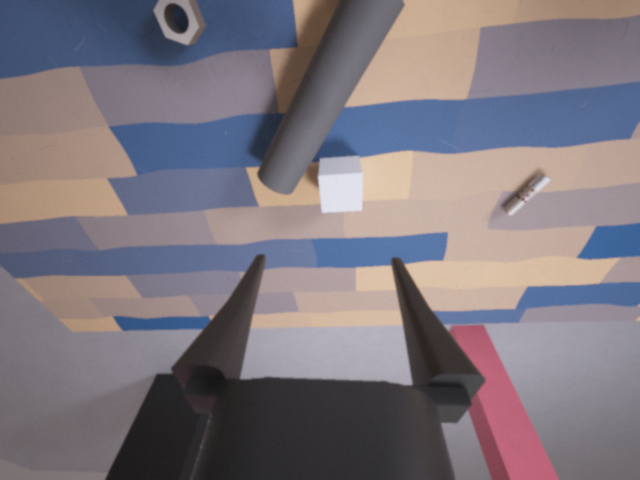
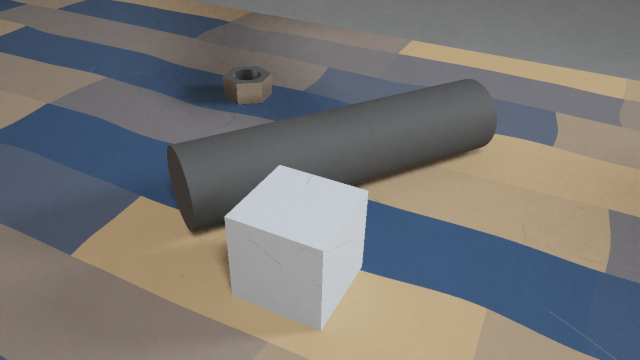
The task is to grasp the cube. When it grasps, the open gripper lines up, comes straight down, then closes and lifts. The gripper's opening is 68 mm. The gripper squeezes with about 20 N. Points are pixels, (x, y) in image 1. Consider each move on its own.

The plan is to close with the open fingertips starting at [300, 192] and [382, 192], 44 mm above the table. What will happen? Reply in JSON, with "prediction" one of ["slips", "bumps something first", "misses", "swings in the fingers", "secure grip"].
{"prediction": "misses"}

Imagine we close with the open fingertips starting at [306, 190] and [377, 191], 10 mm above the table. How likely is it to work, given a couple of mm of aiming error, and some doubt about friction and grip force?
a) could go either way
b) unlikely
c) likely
c

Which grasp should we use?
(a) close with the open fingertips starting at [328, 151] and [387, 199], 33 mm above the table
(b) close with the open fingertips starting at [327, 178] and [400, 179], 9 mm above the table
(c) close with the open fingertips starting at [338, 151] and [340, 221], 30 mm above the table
(c)

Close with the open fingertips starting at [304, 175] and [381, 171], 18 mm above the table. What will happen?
A finger hits the plastic rod on the way in.

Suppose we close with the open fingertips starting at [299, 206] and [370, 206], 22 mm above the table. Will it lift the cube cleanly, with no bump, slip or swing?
No.
